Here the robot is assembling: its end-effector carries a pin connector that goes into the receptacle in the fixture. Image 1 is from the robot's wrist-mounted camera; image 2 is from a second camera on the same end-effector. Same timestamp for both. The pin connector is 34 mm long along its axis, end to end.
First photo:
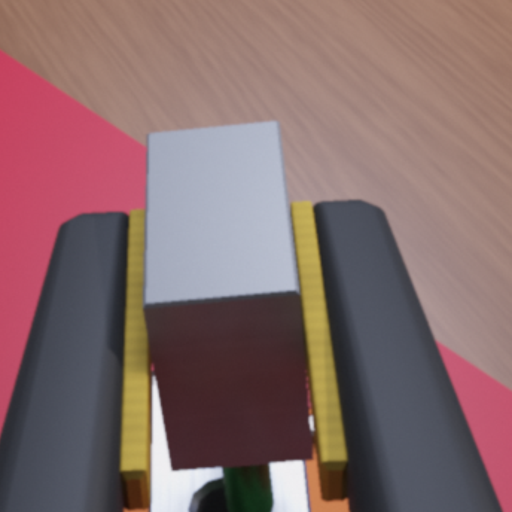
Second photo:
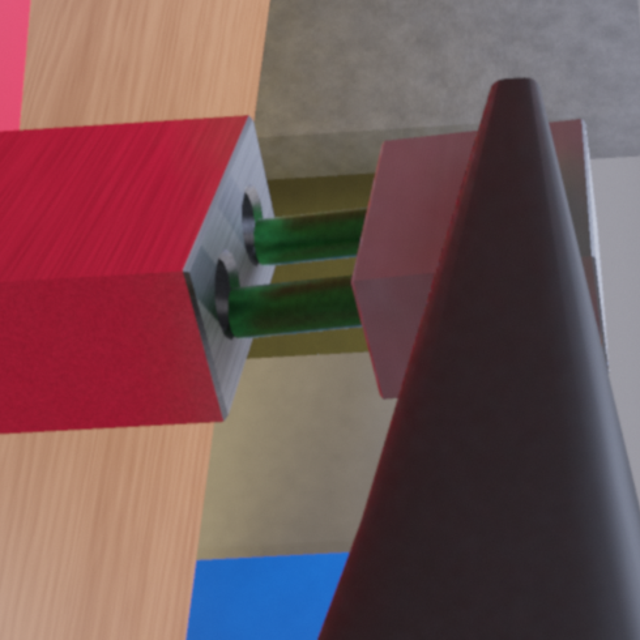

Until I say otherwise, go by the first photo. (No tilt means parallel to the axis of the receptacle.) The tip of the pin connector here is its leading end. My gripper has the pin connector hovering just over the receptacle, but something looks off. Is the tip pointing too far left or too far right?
Too far right.
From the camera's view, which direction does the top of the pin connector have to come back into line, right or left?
Right
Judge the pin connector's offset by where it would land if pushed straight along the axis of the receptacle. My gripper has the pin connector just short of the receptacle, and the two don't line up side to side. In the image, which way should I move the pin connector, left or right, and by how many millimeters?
Left, 2.2 mm
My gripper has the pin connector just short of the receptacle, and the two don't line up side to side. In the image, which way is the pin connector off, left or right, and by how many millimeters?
Right, 2.2 mm
